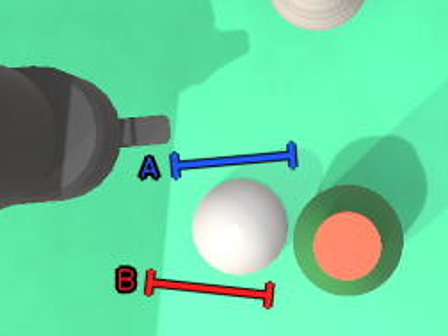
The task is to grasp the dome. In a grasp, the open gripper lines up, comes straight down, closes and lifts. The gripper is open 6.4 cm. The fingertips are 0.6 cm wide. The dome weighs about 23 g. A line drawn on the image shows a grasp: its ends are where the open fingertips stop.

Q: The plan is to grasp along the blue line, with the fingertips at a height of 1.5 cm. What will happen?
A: The fingers miss it, and close on air.
